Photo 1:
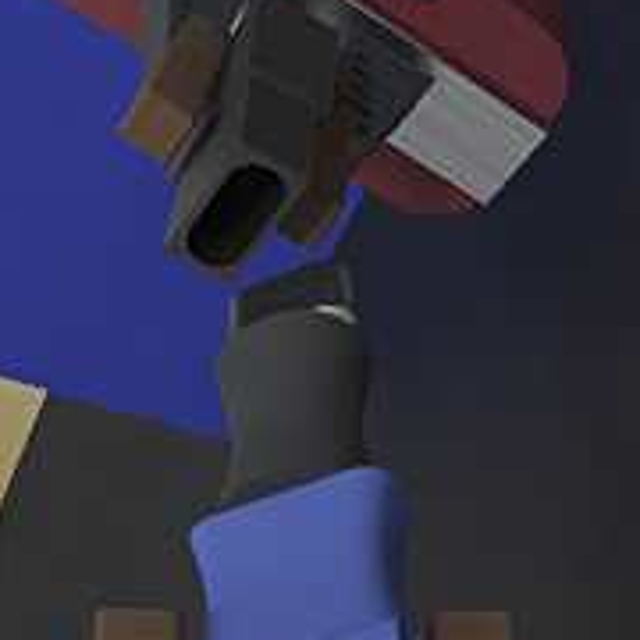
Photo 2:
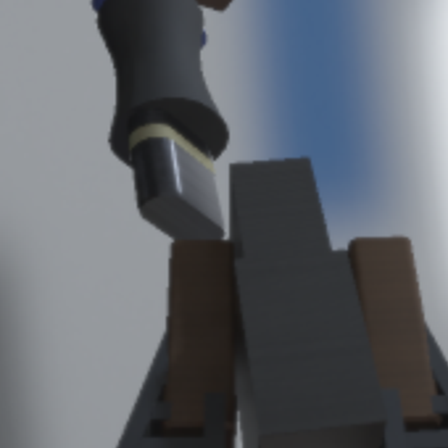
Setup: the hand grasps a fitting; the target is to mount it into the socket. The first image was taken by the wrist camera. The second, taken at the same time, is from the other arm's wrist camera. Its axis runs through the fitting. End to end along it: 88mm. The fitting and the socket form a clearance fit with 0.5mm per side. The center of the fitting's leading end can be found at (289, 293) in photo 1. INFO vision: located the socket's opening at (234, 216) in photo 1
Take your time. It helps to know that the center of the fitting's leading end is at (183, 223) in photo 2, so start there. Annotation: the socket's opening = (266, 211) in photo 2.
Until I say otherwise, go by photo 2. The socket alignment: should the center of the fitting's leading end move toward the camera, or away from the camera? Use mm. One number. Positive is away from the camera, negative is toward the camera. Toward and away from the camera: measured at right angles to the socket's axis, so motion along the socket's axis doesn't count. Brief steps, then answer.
Photo 2: tip at (183, 223), socket at (266, 211)
Photo 1: tip at (289, 293), socket at (234, 216)
Let g be the gap along the axis, d the offset away from photo 2's camera, and s the offset to the right in photo 2
s ≈ -13.0 mm
In photo 2 it looks 0.5 mm out along the axis: 0.76 g - 0.65 d - 0.04 s = 0.5
In photo 1 it looks 9.5 mm out along the axis: 0.59 g + 0.72 d - 0.37 s = 9.5
Solving: g = 3.3 mm, d = 3.8 mm
So: -3.8
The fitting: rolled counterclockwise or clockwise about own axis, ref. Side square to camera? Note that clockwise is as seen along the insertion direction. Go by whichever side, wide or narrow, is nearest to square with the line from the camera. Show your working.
Across its tip, its midline runs from (164, 233) to (203, 214)
Square to the camera, that would run from (160, 227) to (207, 220)
So it's rolled about 29° clockwise
So: clockwise
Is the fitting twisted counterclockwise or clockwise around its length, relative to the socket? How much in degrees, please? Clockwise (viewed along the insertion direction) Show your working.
Across its tip, its midline runs from (164, 233) to (203, 214)
Matched to the socket, that would run from (160, 226) to (207, 221)
So it's rolled about 34° clockwise
So: 34° clockwise
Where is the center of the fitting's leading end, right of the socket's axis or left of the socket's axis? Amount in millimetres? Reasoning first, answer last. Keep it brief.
Tip at (183, 223), socket at (266, 211)
Gap along the axis ≈ 3.3 mm
Pushed straight in, it lands at (185, 239)
Its miss has a component of 84.8 px left
Scale that way ≈ 6.54 px/mm
Offset = 84.8 / 6.54 = 13.0 mm
So: 13.0 mm left
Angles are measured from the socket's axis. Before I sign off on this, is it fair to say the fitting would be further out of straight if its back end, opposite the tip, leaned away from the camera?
No
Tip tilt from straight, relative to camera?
6° away from the camera.
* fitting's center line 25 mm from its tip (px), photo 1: (295, 407)
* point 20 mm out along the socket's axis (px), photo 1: (218, 307)
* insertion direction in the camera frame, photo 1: [0.13, -0.67, 0.73]
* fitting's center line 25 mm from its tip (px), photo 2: (164, 106)
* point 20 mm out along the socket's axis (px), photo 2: (250, 122)
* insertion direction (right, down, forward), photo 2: [0.09, 0.61, -0.79]
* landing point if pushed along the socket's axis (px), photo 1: (291, 279)
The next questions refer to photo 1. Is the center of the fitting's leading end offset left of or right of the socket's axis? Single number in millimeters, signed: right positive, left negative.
9.3
